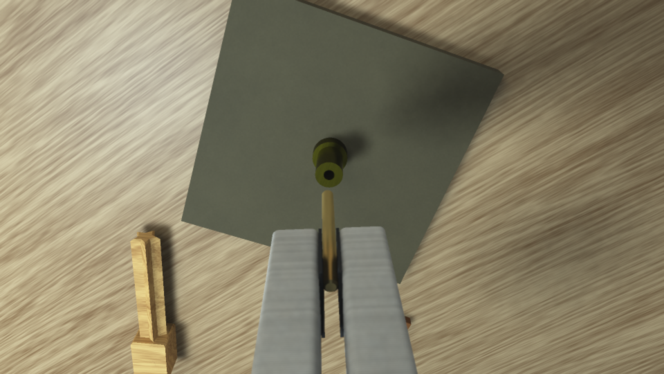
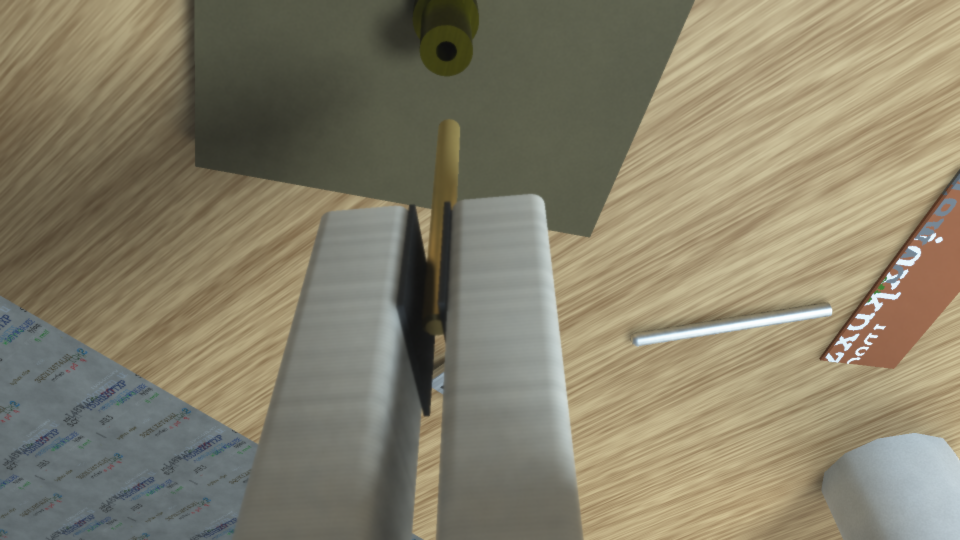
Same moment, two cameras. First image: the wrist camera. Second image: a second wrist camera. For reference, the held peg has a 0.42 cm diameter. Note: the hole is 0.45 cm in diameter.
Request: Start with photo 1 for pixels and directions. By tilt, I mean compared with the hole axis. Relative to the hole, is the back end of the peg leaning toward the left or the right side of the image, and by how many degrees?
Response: Toward the right side, 2 degrees
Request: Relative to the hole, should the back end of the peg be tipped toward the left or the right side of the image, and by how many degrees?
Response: Toward the left side, 2 degrees
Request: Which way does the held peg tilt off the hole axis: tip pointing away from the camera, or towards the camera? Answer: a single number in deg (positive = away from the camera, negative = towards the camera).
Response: 0
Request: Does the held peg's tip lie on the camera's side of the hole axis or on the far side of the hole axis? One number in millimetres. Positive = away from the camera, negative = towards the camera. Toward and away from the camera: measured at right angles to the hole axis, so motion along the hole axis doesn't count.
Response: -4.2
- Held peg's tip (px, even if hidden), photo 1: (327, 194)
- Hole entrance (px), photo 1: (329, 175)
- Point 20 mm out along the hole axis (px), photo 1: (327, 197)
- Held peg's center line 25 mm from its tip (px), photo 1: (328, 230)
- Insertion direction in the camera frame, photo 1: [0.02, -0.45, 0.89]
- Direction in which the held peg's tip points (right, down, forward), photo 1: [-0.02, -0.45, 0.89]
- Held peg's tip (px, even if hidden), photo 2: (449, 127)
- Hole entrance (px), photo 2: (446, 51)
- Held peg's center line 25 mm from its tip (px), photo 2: (444, 203)
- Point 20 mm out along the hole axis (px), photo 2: (446, 94)
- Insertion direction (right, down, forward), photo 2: [-0.04, -0.65, 0.76]
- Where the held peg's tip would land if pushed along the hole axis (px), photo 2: (448, 69)
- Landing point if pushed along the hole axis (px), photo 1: (329, 165)
